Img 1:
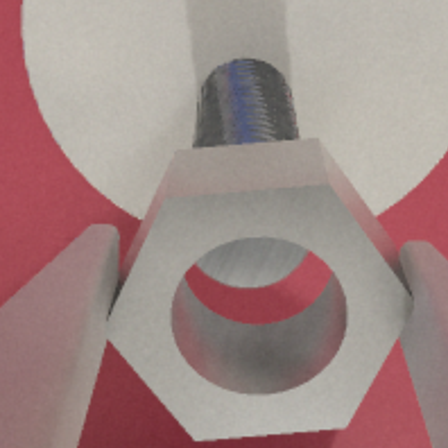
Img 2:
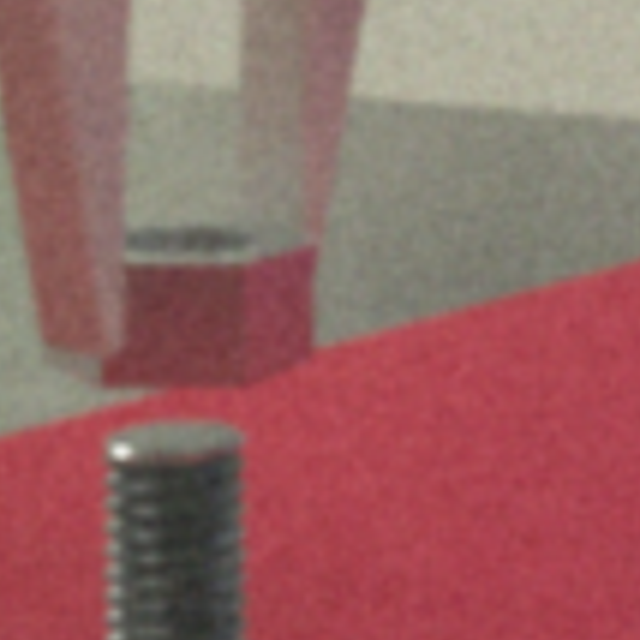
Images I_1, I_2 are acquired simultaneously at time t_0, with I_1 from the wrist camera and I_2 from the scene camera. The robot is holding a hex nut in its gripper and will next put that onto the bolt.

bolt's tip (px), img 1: x=248, y=232
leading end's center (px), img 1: x=257, y=255
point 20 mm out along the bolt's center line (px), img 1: x=250, y=303
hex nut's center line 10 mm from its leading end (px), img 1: x=258, y=290
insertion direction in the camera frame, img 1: [-0.04, -0.34, 0.94]
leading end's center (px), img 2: x=178, y=362
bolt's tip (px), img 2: x=174, y=436
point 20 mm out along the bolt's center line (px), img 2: x=172, y=292
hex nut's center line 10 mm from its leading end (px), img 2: x=180, y=290
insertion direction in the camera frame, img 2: [0.01, 1.00, 0.01]
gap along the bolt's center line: 10.7 mm
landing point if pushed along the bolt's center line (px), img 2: x=179, y=439
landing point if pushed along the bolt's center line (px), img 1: x=256, y=221
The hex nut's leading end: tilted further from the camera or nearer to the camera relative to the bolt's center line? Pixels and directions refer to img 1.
further
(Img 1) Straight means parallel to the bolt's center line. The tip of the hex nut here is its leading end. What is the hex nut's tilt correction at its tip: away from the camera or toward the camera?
The tip needs 2.3° toward the camera.
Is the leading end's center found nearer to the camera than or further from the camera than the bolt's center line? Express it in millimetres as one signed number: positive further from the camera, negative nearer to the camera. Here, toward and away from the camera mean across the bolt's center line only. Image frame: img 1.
-1.8
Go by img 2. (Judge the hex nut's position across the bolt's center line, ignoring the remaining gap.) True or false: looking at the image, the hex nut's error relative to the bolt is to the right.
True
